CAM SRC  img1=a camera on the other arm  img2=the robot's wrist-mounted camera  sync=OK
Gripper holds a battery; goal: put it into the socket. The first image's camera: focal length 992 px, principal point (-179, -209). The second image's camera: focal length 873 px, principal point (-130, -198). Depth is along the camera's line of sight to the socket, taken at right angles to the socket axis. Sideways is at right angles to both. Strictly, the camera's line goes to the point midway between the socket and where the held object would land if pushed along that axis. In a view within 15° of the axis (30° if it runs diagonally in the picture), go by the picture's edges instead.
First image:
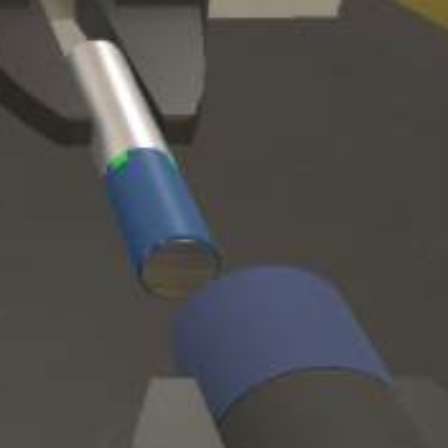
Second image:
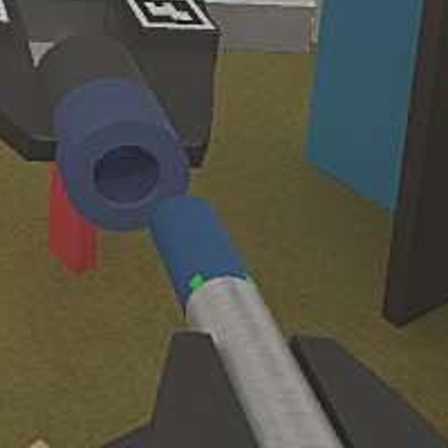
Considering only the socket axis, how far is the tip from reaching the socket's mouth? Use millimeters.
10.1 mm
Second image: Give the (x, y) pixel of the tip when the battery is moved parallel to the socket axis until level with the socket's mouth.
(162, 180)
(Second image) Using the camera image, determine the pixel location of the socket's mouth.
(127, 177)
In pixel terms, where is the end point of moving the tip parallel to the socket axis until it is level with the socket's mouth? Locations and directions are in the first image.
(209, 337)
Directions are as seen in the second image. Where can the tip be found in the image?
(182, 222)
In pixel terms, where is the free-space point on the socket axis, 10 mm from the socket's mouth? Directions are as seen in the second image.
(145, 218)
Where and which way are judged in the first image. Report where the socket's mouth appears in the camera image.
(258, 335)
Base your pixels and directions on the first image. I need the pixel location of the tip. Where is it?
(179, 270)
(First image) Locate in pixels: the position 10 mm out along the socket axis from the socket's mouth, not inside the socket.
(226, 268)
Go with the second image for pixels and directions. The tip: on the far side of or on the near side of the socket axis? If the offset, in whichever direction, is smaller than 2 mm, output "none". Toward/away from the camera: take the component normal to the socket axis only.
far side
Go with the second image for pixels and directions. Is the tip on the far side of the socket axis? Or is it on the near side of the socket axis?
far side
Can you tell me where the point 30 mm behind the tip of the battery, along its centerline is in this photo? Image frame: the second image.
(265, 394)
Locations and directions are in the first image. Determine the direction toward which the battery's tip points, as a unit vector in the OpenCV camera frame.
[-0.01, 0.33, -0.94]
